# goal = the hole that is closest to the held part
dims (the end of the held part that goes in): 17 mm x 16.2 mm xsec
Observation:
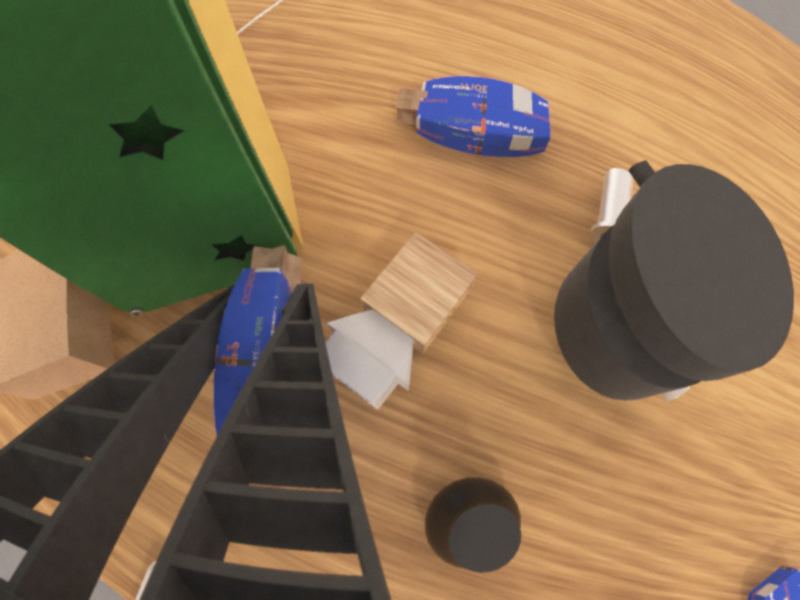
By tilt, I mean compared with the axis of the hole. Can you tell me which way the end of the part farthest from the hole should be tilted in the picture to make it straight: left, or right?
Right
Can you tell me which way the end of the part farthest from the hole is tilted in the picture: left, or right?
Left
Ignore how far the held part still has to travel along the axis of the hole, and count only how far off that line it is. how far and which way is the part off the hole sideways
13 mm right
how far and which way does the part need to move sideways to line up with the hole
13 mm left
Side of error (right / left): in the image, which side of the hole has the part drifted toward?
Right
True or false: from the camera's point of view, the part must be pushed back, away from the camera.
False
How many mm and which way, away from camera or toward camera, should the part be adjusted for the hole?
1 mm toward the camera.
